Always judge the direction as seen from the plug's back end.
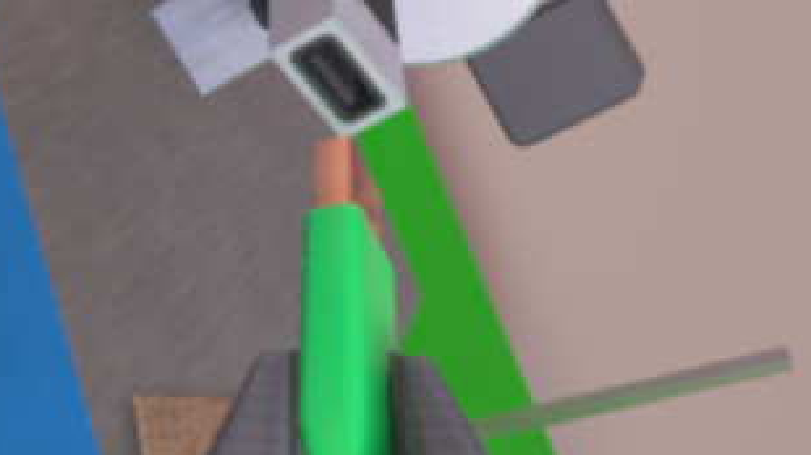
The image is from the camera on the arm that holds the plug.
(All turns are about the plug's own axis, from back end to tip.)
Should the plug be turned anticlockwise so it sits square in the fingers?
no
